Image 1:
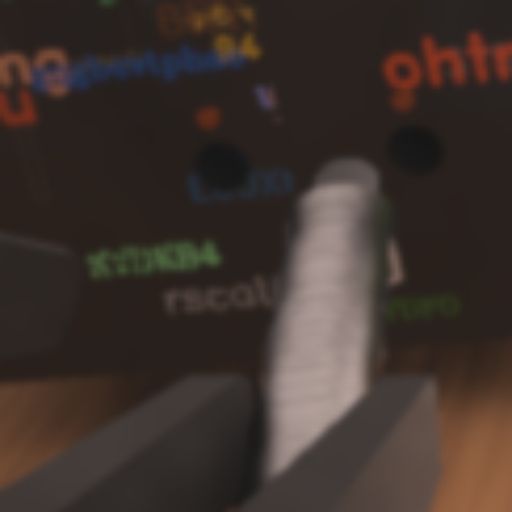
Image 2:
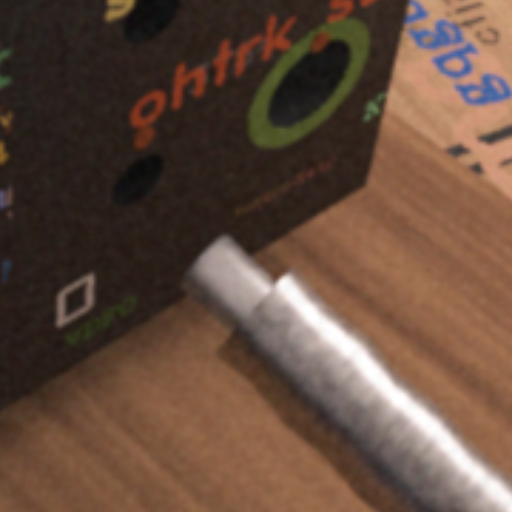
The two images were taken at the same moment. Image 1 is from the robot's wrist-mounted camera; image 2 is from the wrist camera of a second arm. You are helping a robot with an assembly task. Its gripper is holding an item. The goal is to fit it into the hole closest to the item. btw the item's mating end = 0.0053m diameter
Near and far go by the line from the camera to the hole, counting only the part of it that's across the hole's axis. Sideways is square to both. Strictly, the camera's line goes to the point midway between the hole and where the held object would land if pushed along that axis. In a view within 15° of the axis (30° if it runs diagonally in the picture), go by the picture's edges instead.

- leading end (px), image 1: [348, 179]
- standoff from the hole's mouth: 10.6 mm
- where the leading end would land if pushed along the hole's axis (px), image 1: [388, 128]
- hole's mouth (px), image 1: [415, 150]
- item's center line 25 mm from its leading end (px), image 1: [317, 399]
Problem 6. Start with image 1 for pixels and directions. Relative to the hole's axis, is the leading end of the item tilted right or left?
left
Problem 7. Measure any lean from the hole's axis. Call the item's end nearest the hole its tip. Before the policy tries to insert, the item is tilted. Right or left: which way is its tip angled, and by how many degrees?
Left, 20 degrees
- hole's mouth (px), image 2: [137, 180]
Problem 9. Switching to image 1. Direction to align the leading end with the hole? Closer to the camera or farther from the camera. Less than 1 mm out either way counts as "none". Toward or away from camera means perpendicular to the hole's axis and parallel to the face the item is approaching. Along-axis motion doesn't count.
none
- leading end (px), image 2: [202, 258]
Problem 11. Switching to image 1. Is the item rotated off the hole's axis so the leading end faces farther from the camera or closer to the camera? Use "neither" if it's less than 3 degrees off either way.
closer
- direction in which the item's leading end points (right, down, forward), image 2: [-0.71, -0.66, 0.25]
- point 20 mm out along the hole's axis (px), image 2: [299, 350]
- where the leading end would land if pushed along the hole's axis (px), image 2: [119, 171]
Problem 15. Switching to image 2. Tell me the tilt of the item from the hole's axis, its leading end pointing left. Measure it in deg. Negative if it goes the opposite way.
2
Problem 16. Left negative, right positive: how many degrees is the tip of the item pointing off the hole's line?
-2°
